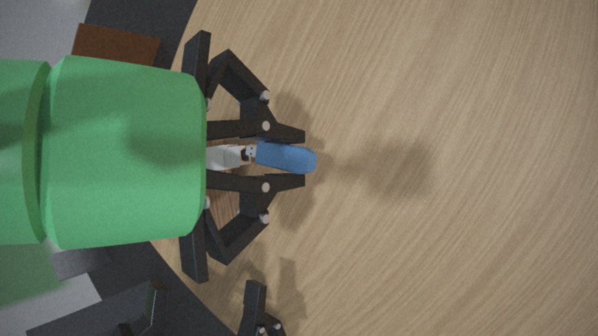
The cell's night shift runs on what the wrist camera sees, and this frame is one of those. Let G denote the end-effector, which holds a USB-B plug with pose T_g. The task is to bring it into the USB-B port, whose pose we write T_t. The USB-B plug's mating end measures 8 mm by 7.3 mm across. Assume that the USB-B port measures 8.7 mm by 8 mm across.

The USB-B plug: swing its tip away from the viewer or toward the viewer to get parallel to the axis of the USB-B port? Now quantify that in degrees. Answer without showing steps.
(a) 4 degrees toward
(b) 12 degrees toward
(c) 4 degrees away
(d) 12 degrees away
b
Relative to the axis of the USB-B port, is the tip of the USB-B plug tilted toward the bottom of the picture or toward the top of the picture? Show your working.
Tip at [249, 150]
50 mm back along its center line: [309, 161]
If it were straight, that would be at [318, 142]
The difference has a component of 17.6 px toward the bottom of the picture
At about 1.8 px/mm, that's 17.6 / 1.8 = 9.8 mm
Its tail end leans asin(9.8 / 50) = 11° that way, so its tip points toward the top of the picture
=> Up
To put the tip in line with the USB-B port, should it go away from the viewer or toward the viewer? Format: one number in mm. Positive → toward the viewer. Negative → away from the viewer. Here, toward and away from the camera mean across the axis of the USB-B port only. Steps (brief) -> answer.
Tip at [249, 150], USB-B port at [244, 155]
Gap along the axis ≈ 7.7 mm
Pushed straight in, it lands at [241, 151]
Its miss has a component of 3.0 px toward the viewer
Scale that way ≈ 0.93 px/mm
Offset = 3.0 / 0.93 = 3.2 mm
=> -3.2
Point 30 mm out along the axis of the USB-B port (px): [281, 151]
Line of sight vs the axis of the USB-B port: 50 degrees
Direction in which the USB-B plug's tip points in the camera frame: [-0.77, -0.17, 0.62]
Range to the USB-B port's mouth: 18.0 cm
